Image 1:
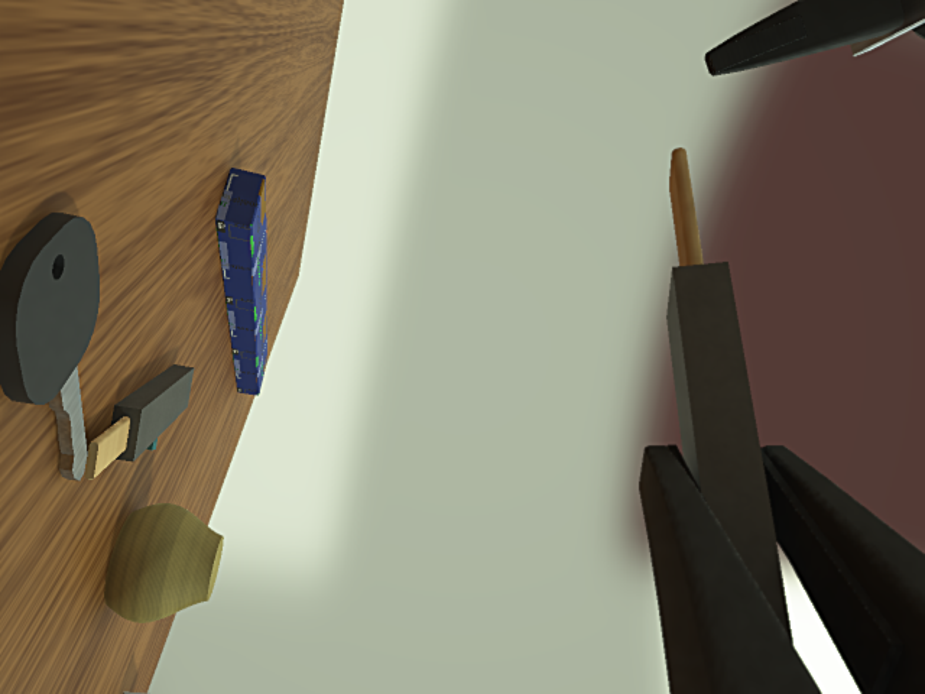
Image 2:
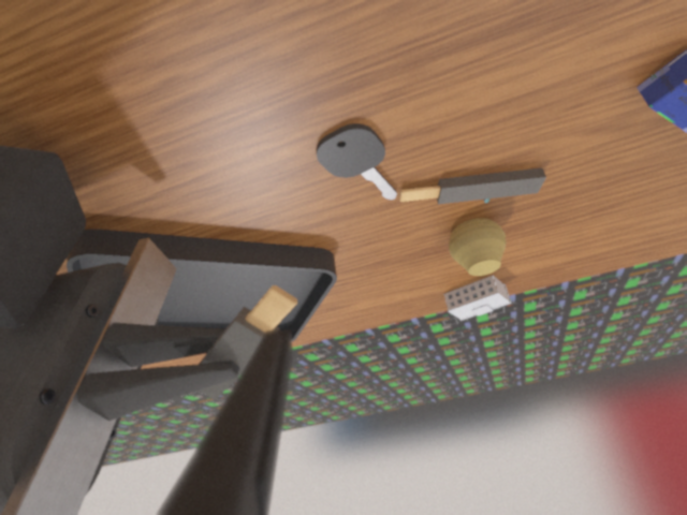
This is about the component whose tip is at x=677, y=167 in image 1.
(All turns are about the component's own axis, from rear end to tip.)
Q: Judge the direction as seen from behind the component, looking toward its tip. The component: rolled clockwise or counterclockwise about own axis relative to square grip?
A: counterclockwise
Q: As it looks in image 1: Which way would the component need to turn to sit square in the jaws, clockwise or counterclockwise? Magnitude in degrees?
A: clockwise, 13°
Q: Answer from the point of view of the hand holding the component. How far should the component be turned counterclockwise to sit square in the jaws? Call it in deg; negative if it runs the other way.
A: -13
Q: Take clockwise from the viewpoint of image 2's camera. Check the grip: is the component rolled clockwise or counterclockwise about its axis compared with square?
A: clockwise
